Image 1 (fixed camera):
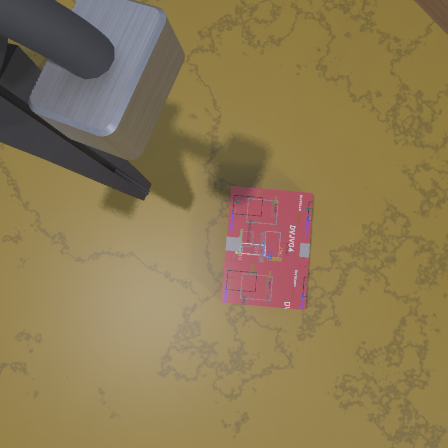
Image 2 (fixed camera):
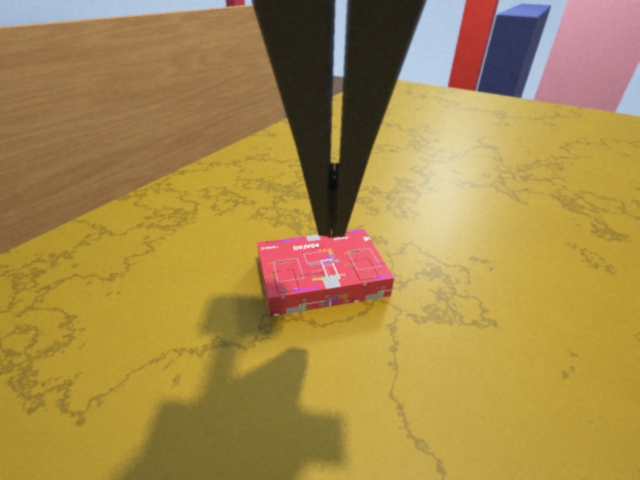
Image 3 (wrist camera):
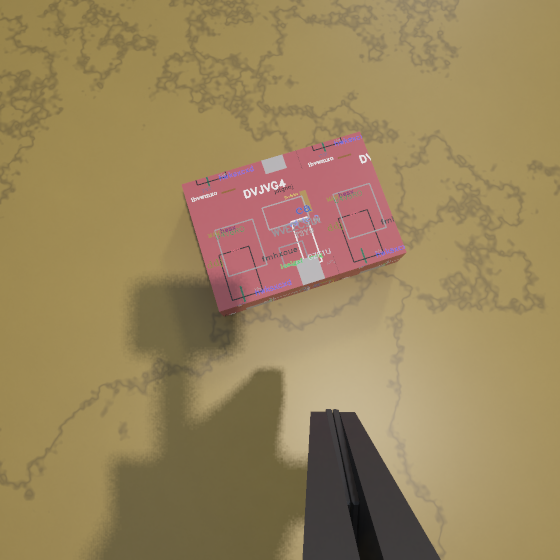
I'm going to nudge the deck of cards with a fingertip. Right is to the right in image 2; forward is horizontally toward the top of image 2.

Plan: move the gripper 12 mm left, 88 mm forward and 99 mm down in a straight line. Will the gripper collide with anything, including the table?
Yes.
